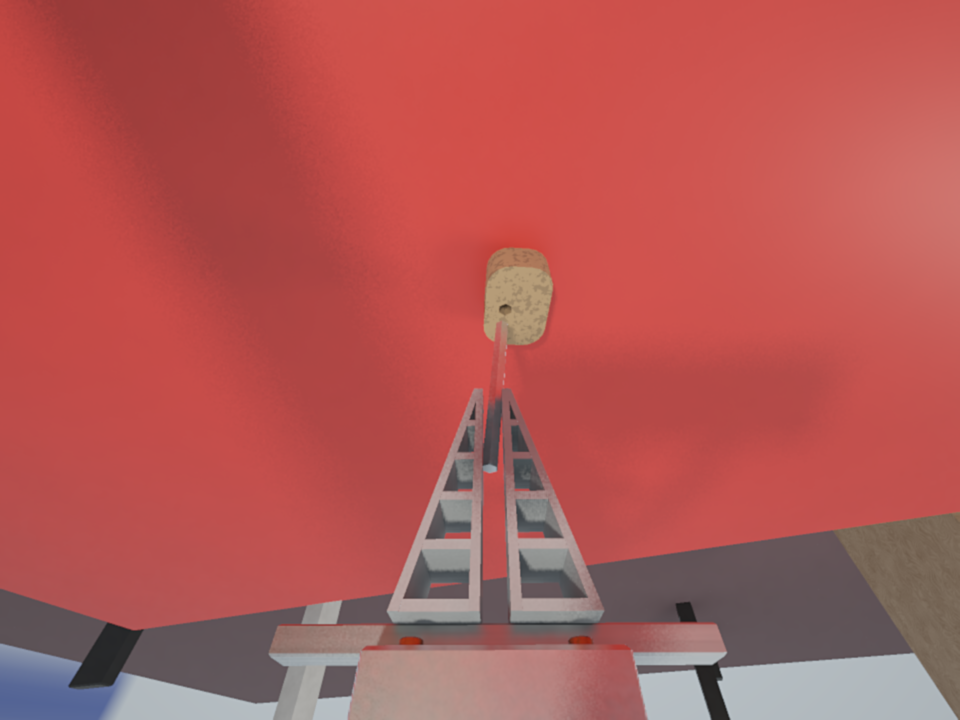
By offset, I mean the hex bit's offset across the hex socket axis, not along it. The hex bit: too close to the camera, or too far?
Too far
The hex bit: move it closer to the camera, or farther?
Closer
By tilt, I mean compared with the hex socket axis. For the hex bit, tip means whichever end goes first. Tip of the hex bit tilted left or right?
Right
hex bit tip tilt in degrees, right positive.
5
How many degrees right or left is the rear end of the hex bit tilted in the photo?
5° left.
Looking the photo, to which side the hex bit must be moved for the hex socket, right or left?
Right
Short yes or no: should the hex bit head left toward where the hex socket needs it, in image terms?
No
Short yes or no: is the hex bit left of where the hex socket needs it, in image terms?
Yes
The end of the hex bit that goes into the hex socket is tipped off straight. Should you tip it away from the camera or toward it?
away
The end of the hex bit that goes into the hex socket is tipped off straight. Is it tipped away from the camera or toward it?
toward
